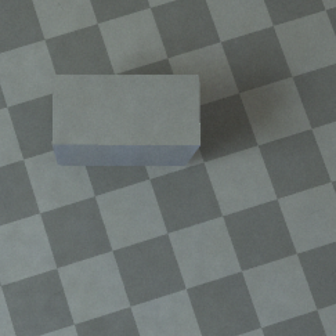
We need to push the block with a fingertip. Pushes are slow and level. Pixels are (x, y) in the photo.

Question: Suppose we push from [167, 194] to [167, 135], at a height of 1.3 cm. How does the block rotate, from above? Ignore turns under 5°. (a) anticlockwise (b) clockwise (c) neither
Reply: a
